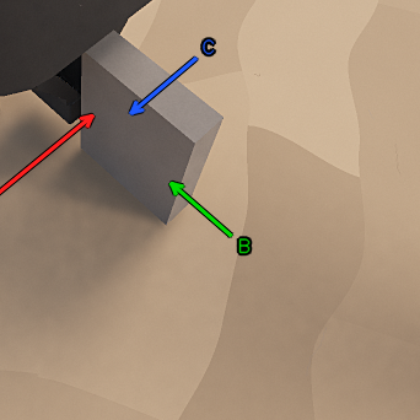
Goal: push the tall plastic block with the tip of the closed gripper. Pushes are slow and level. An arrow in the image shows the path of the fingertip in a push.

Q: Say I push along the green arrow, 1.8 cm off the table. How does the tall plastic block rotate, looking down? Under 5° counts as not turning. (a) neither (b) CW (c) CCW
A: a
